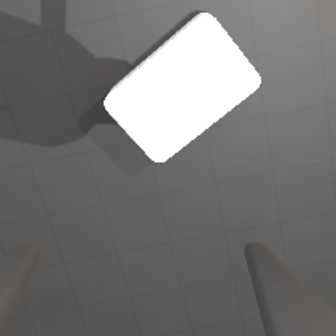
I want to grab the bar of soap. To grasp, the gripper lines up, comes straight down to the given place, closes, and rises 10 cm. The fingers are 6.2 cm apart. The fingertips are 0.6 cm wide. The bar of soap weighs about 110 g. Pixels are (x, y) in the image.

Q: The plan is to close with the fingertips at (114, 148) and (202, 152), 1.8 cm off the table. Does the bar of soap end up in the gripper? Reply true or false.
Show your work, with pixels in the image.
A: Way in: clear.
The fingers overlap it by 0.9 cm from their tips.
They meet a corner or a slope.
That's too steep for friction to hold.
Answer: false
